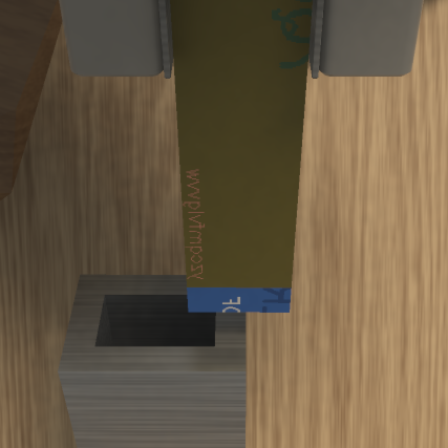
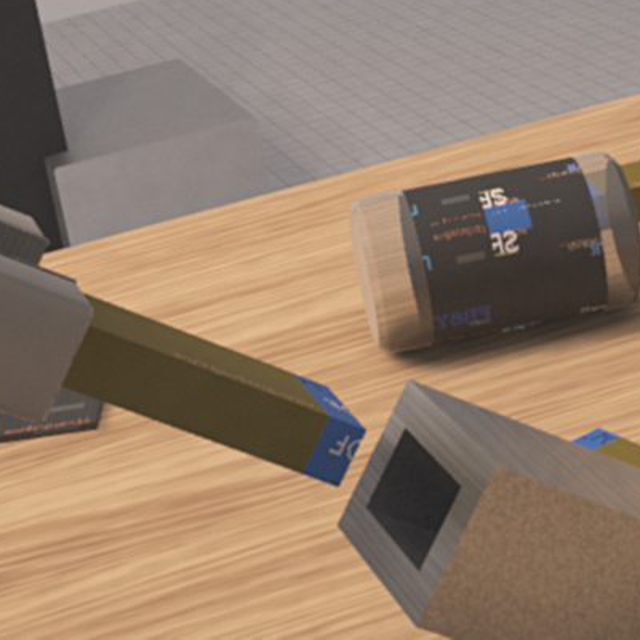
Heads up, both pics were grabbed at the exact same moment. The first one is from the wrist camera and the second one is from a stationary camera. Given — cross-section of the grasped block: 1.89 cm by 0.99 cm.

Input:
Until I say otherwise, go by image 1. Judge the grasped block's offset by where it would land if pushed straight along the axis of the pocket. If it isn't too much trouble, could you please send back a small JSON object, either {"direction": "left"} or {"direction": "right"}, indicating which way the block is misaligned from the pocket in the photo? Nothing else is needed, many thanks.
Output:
{"direction": "right"}
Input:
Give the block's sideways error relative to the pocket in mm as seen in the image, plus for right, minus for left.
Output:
+16.1 mm
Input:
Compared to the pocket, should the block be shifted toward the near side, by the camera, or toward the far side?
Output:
Toward the far side, 2.0 mm.
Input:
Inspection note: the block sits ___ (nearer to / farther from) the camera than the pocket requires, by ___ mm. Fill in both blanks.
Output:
Nearer to, 2.0 mm
